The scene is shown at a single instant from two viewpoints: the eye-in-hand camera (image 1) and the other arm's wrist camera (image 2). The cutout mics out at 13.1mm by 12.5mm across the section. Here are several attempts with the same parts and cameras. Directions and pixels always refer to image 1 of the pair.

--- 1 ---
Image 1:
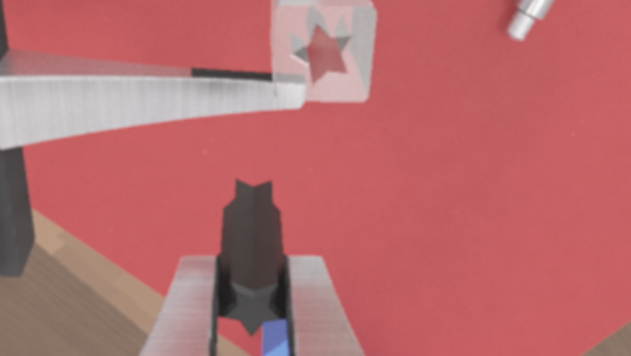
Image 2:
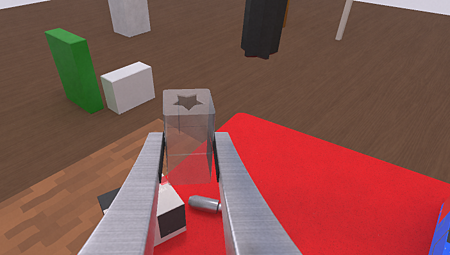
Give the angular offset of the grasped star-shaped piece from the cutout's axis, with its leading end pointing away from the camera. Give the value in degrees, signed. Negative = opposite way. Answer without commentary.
0

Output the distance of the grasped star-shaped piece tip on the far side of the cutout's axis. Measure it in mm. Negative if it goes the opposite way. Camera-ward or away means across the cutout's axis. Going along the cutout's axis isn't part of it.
19
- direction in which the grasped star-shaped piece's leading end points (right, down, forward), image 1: [-0.05, -0.60, 0.80]

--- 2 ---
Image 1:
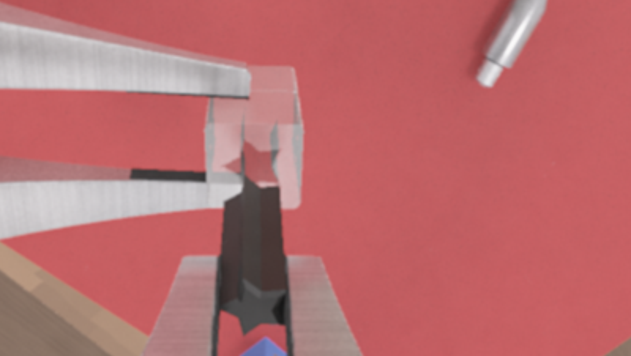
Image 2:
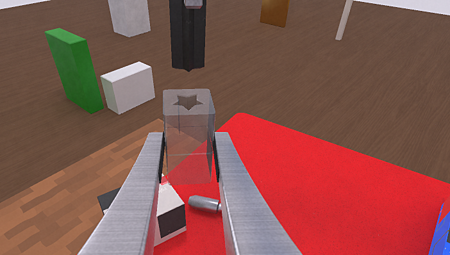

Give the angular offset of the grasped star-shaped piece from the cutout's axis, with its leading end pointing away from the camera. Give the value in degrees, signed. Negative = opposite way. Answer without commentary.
0

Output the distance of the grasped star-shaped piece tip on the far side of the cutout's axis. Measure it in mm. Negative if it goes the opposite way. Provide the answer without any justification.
0
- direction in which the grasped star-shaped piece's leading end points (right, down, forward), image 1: [-0.04, -0.59, 0.80]

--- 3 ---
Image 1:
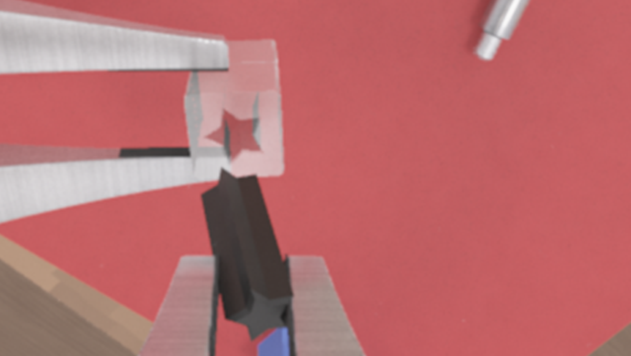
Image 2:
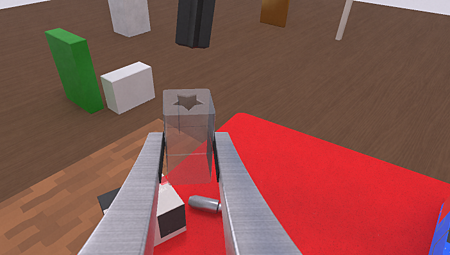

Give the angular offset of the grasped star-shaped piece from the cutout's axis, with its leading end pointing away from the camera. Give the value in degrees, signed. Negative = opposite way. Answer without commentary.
-6

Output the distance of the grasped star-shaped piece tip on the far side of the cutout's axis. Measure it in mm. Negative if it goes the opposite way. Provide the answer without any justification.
2
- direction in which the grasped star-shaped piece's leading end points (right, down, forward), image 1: [-0.20, -0.67, 0.71]
